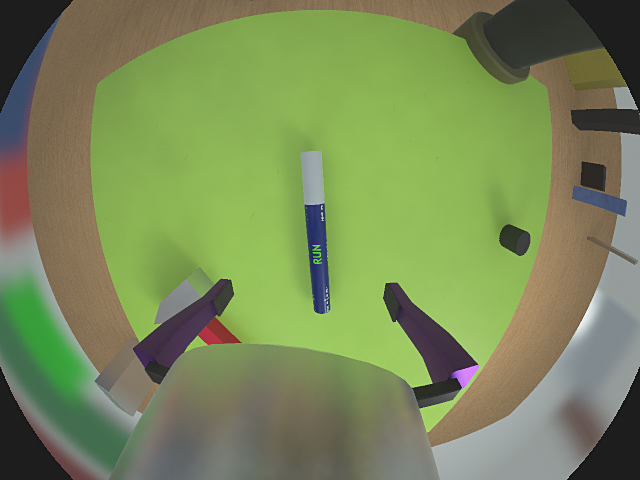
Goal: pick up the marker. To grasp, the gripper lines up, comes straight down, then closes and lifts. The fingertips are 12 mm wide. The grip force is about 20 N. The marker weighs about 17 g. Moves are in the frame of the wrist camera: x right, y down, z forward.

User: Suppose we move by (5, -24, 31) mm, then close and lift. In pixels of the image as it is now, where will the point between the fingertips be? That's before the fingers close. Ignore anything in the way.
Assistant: (316, 250)

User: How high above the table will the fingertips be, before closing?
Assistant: 24 mm

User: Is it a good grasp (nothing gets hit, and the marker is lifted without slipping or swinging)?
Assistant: No
